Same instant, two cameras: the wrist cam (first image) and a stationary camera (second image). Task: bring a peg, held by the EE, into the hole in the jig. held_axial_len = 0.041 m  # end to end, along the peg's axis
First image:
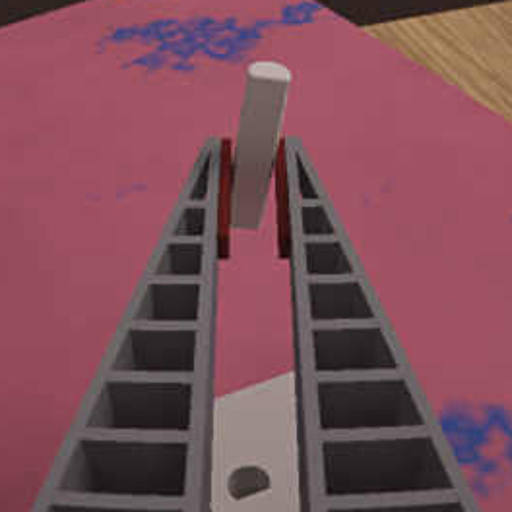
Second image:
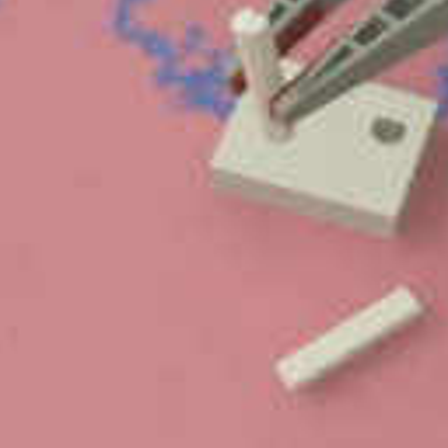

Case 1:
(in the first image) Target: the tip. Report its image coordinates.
(242, 222)
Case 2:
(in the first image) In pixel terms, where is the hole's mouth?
(248, 483)
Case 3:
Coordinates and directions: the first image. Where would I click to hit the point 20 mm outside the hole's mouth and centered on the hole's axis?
(241, 437)
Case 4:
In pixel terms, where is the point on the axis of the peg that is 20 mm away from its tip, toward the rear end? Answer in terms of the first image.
(254, 153)
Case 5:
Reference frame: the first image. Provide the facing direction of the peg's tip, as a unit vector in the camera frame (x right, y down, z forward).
[-0.13, 0.82, 0.55]
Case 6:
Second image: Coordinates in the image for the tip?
(279, 132)
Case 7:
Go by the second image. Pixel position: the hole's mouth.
(389, 128)
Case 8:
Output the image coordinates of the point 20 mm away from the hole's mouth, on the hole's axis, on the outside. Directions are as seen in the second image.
(391, 88)
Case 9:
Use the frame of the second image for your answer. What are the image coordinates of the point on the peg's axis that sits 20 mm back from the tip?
(265, 78)
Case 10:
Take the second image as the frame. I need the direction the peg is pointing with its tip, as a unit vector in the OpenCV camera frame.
[0.12, 0.68, 0.73]
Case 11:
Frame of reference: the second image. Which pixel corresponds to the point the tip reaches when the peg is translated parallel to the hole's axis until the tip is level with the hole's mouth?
(282, 224)
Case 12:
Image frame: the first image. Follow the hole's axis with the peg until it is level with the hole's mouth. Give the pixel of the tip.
(255, 348)
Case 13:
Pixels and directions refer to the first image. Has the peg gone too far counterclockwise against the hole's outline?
No
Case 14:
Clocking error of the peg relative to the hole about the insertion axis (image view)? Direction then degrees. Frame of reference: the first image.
CW 22 deg
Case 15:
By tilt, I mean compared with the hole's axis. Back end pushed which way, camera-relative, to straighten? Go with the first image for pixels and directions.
Away from the camera.
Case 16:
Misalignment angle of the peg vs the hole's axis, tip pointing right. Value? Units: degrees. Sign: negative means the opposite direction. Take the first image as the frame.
-12
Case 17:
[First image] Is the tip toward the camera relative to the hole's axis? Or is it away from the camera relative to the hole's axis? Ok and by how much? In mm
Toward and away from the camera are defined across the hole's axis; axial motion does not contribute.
Away, 42.4 mm
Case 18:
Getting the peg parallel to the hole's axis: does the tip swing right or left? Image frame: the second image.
Left
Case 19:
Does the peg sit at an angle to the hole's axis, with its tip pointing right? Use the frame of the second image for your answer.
Yes
